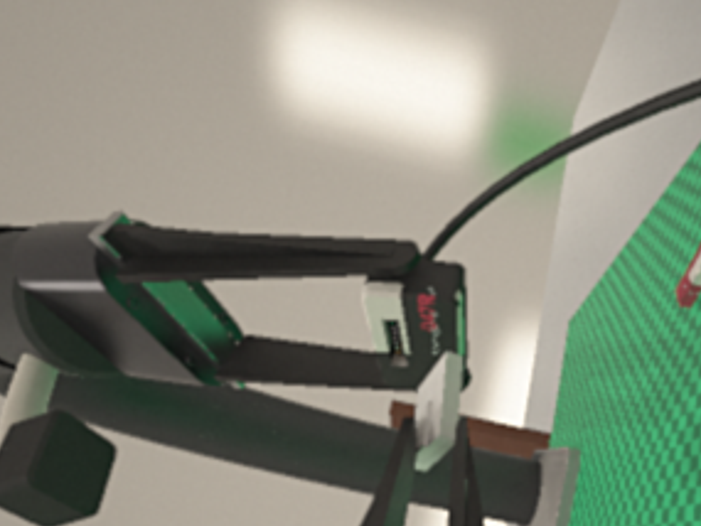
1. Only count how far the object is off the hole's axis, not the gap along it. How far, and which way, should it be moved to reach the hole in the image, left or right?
15.4 mm left

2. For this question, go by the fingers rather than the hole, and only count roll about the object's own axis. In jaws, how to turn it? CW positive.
-25.9°

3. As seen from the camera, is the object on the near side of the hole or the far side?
near

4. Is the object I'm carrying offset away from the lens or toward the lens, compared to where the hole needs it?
It's offset toward the lens.

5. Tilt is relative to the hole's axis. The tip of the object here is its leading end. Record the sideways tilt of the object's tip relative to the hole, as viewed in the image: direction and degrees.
Left, 3.9°

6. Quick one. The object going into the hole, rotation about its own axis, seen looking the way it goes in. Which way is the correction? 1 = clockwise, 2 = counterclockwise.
2

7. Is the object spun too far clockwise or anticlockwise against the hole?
clockwise

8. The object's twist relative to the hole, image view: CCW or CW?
CW
